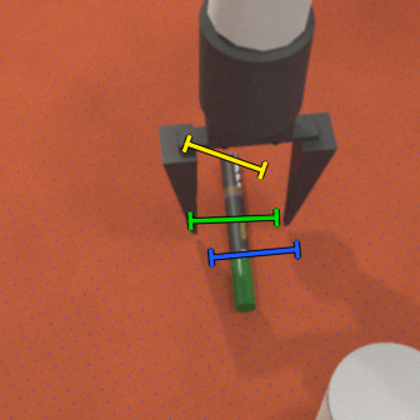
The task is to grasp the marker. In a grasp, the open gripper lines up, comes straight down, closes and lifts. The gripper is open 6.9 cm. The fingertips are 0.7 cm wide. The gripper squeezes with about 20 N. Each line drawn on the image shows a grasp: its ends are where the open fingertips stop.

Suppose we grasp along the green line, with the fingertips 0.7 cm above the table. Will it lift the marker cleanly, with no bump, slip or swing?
Yes
